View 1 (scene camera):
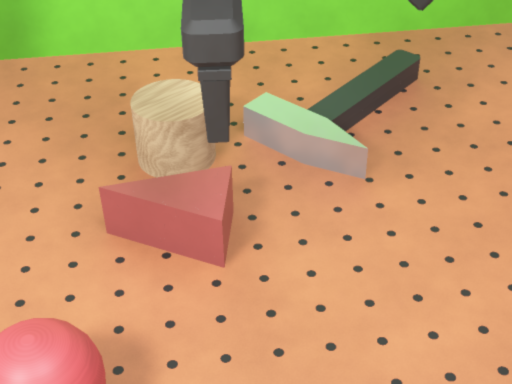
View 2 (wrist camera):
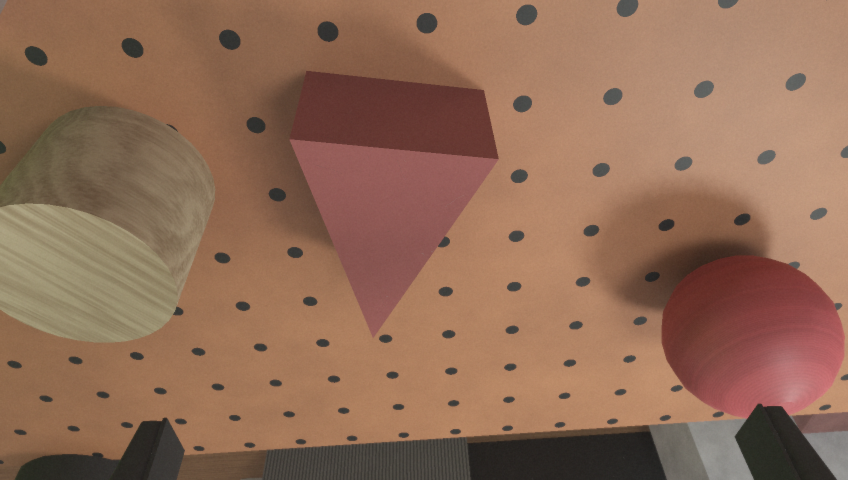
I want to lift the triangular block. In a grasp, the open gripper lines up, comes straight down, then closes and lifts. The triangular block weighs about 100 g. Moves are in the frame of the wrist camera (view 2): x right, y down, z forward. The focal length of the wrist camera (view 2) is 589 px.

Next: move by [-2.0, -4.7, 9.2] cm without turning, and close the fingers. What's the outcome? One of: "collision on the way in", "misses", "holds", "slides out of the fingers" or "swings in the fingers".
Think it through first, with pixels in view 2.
Open fingertips: [231, 207] and [541, 203]
Their height above the table: 3.1 cm
Way in: clear.
The fingers overlap it by 1.1 cm from their tips.
Width at the pads: 4.4 cm
Once gripped, the pads press on it about 20° from head-on.
Weight: about 100 g
Center of mass: [387, 186], 0.1 cm horizontally from the middle of where it's gripped
The pads can hold that.
Answer: holds

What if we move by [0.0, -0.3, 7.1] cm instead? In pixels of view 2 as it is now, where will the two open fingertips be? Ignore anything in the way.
[275, 347] and [621, 340]
